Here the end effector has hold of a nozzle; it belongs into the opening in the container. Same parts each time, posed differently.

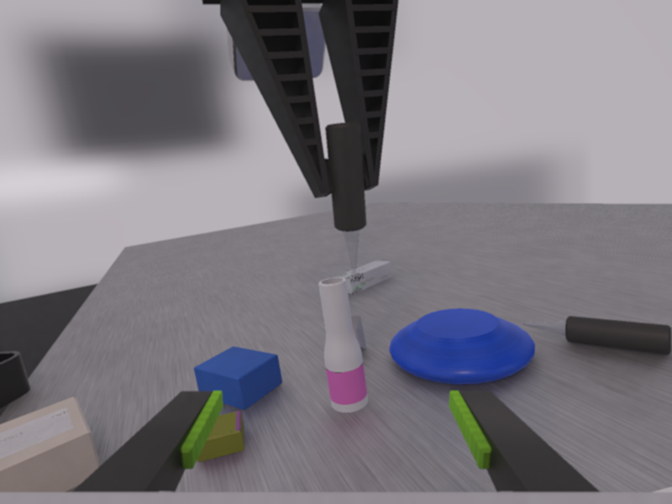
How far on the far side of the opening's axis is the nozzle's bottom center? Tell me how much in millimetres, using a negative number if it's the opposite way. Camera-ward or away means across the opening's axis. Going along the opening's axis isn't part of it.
3.8
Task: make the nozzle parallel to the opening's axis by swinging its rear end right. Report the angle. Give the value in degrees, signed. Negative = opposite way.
-2.6
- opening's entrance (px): [332, 280]

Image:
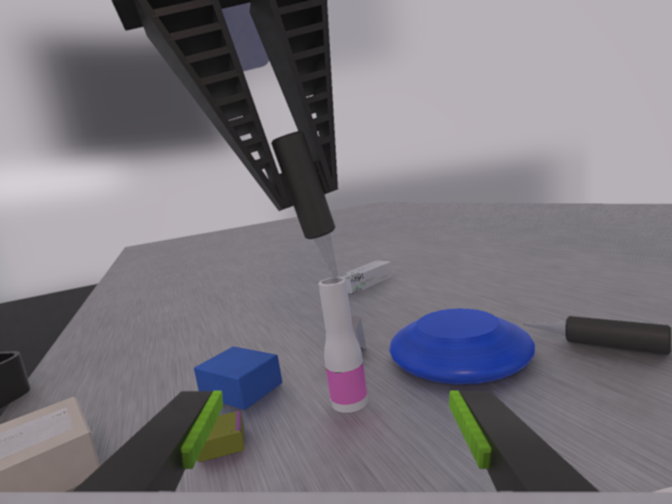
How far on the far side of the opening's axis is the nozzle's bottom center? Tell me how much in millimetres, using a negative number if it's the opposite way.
-0.9
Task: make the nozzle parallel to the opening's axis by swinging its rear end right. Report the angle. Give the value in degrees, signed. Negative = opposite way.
10.6
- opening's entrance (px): [332, 280]
